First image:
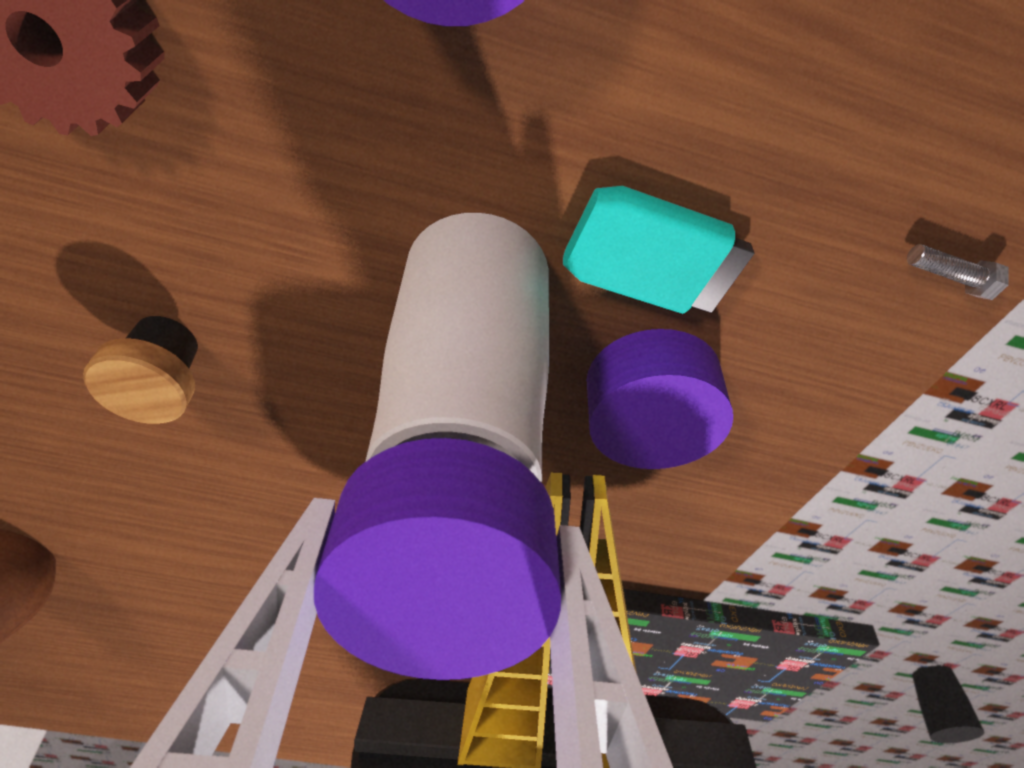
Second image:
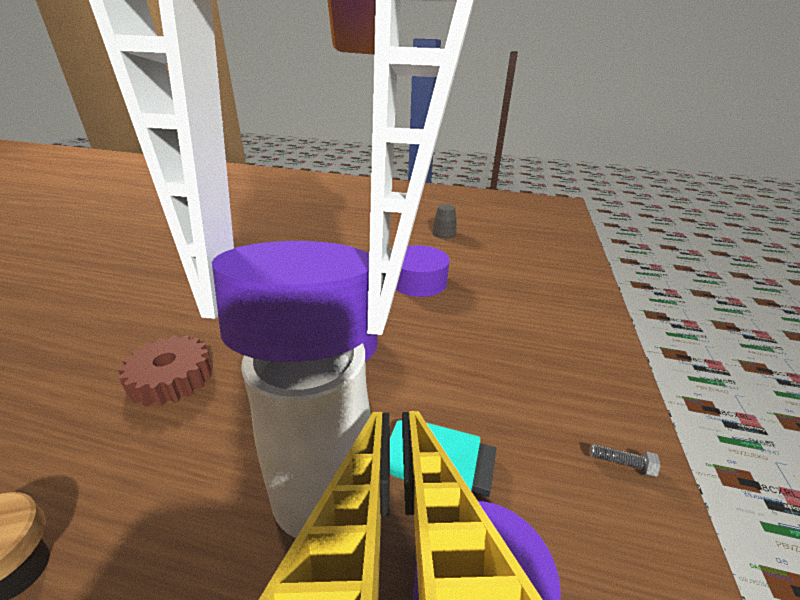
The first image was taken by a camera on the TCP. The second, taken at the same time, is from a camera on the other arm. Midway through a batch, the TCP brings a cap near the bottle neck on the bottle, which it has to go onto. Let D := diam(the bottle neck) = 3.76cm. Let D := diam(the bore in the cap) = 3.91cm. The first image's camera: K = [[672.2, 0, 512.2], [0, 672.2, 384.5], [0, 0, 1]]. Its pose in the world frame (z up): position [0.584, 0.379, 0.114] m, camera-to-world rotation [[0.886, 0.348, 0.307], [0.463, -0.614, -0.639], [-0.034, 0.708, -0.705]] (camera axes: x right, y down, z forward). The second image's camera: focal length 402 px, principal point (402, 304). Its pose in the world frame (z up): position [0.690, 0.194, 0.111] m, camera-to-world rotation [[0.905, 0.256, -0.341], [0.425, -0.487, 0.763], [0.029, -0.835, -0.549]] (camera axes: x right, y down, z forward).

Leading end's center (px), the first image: (447, 522)
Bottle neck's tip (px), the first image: (453, 478)
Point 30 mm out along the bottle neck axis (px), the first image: (437, 612)
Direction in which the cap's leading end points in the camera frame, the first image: [0.00, -0.55, 0.83]
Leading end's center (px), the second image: (300, 325)
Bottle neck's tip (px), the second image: (304, 353)
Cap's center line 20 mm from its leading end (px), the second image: (297, 260)
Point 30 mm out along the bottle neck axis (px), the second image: (293, 268)
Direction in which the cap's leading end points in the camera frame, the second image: [-0.06, 0.93, 0.37]
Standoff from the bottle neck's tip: 10.9 mm
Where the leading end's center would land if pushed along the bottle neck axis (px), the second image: (304, 353)
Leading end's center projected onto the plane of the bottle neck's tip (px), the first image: (452, 478)

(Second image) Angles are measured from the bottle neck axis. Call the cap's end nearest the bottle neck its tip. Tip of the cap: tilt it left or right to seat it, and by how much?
Right by 5°

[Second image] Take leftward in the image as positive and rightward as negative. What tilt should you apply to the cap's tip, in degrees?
-5°

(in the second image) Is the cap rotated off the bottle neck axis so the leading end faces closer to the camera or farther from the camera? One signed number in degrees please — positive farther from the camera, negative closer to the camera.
-11

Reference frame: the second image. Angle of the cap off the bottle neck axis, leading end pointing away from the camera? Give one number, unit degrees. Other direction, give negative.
-11

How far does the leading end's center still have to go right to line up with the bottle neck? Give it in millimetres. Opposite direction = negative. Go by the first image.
0.2
